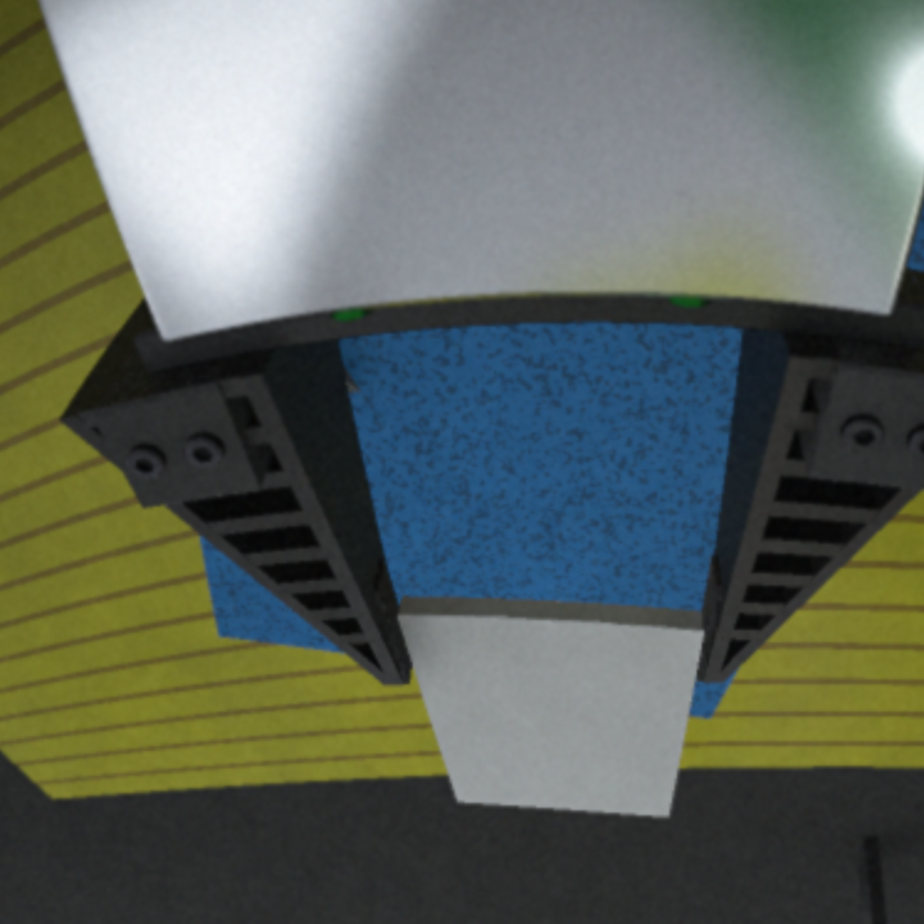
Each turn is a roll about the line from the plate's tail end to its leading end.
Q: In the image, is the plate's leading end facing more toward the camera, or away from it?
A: away
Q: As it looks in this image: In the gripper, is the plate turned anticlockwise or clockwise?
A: clockwise
